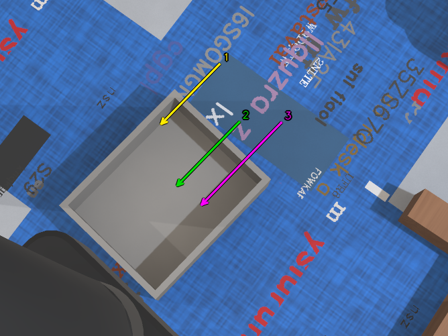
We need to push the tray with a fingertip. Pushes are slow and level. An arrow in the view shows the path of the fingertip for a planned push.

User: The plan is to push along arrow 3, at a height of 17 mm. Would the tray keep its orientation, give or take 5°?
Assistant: No.
